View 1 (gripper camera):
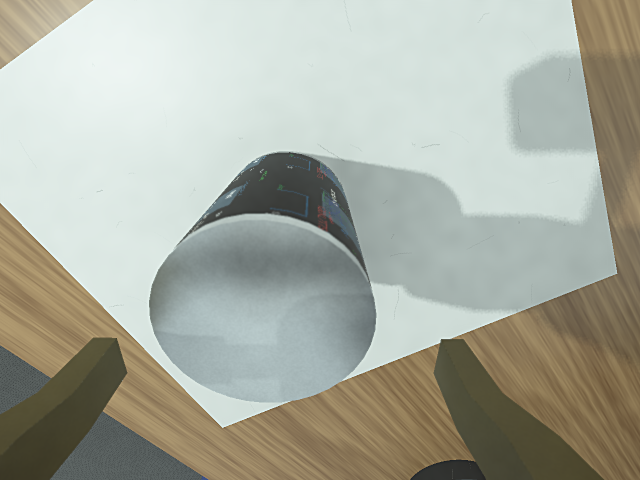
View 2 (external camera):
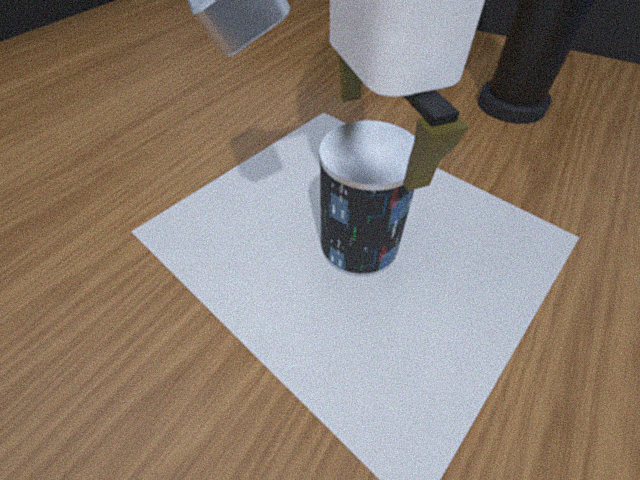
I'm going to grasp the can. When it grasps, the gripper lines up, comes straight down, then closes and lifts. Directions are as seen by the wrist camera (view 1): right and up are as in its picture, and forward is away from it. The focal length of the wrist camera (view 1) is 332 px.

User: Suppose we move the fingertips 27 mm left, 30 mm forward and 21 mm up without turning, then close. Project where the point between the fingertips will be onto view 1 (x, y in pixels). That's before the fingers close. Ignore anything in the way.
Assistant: (224, 281)

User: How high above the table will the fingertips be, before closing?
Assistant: 79 mm

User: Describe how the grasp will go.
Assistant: A finger hits the can on the way in.

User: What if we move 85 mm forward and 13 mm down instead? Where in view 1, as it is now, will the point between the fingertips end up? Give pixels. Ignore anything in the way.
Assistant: (298, 327)

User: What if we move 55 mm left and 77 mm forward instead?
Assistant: (198, 307)

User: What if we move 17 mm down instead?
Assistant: (281, 410)

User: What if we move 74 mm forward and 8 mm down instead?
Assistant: (296, 324)

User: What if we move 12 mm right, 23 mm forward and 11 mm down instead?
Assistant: (317, 363)

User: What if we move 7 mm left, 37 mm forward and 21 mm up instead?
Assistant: (275, 279)

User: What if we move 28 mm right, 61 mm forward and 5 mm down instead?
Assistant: (350, 323)
